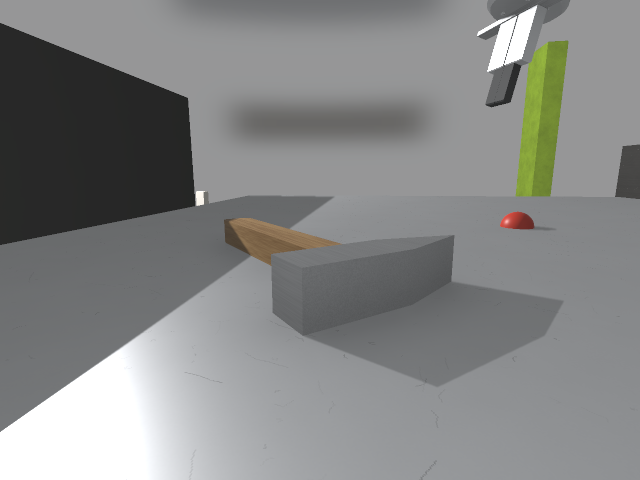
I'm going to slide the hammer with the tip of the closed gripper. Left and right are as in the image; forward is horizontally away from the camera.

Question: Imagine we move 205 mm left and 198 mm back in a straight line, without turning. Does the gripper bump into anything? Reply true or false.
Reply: false
